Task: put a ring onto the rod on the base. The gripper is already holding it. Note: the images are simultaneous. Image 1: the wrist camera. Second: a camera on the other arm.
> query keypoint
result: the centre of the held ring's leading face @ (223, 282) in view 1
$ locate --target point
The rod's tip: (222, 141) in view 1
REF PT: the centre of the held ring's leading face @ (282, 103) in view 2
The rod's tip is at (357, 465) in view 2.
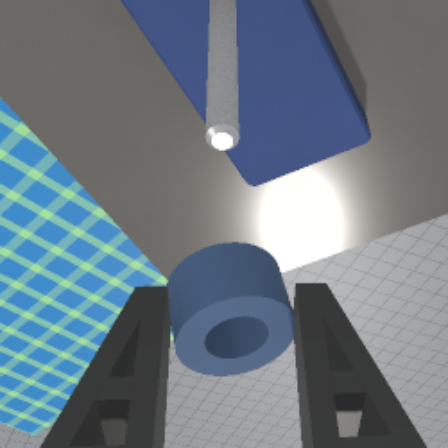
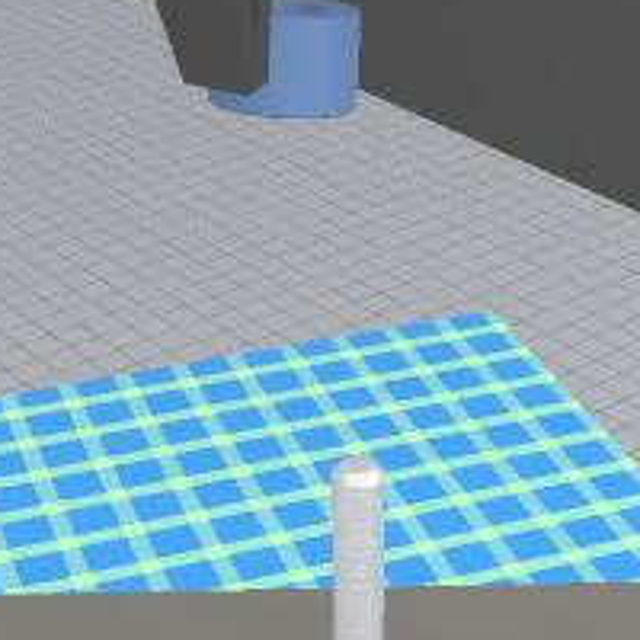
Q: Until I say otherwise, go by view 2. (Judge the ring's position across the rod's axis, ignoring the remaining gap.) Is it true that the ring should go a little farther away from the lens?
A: No
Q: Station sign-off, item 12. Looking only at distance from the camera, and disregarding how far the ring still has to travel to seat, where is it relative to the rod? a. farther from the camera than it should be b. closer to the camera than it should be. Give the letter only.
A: a
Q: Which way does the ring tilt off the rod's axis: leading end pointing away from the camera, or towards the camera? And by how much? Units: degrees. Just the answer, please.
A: towards, 10°
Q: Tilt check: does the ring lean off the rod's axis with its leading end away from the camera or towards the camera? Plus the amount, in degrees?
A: towards, 10°
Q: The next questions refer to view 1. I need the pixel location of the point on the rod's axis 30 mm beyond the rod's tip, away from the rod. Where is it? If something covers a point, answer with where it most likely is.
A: (221, 255)
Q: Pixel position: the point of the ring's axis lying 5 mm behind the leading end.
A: (230, 309)
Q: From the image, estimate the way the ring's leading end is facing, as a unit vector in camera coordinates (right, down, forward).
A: [-0.24, -0.65, 0.73]
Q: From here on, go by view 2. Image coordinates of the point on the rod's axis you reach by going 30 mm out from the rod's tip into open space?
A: (356, 238)
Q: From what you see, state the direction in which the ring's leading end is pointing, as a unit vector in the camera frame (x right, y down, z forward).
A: [-0.07, 0.87, 0.49]
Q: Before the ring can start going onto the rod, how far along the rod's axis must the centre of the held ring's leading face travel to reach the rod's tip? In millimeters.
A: 43.6 mm
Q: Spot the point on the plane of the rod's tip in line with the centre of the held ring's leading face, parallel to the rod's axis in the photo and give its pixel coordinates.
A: (294, 446)
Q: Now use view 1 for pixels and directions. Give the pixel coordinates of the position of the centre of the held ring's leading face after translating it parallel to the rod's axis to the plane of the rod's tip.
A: (224, 102)
